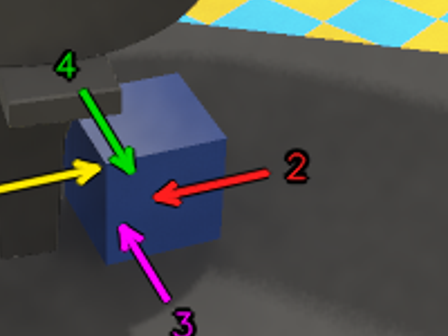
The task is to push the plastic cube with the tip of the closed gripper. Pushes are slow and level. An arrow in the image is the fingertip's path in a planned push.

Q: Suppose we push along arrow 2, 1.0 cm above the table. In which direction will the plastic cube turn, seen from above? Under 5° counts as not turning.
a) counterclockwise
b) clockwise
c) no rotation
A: b
